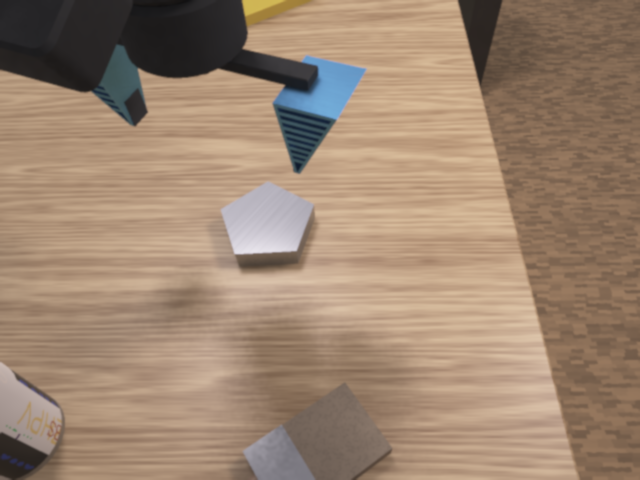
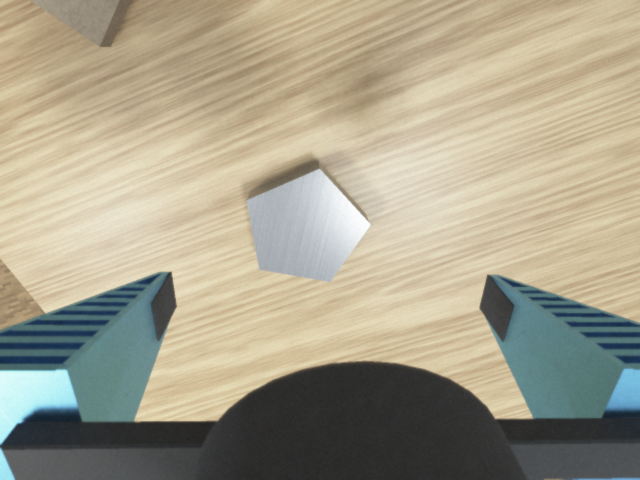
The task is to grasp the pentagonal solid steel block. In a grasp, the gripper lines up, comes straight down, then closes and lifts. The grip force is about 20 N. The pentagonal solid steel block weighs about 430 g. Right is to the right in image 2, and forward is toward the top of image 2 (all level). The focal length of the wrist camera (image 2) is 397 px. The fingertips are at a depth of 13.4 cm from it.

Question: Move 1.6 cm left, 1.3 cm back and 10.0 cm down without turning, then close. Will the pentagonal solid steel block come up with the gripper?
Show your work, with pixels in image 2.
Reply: Open fingertips: (202, 214) and (382, 216)
Their height above the table: 1.1 cm
Way in: clear.
The fingers overlap it by 0.6 cm from their tips.
Width at the pads: 6.9 cm
Once gripped, the pads press on it about 5° from head-on.
Weight: about 430 g
Center of mass: (305, 225), 0.8 cm horizontally from the middle of where it's gripped
The pads can hold that.
Answer: Yes.
